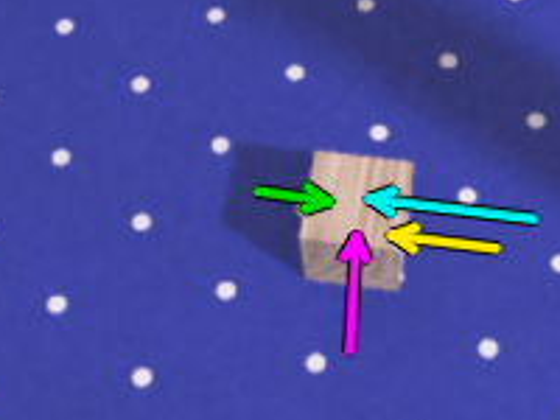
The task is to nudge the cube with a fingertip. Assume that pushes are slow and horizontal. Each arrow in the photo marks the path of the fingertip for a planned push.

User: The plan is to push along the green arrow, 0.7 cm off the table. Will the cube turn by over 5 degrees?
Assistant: Yes

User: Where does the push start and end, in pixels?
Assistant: From [257, 191] to [328, 201]
